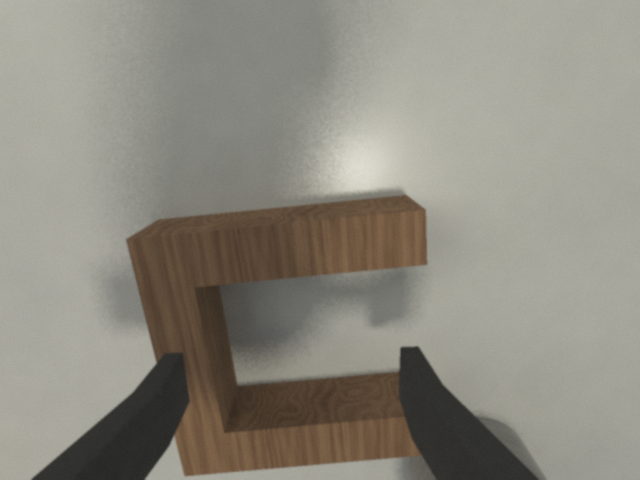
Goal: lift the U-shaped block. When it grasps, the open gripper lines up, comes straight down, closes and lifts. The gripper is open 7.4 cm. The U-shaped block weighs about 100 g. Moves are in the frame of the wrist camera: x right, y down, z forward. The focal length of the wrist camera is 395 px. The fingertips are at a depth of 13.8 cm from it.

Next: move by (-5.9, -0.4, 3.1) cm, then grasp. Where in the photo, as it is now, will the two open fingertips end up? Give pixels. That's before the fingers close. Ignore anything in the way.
(72, 342) and (245, 337)

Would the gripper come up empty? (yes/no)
no
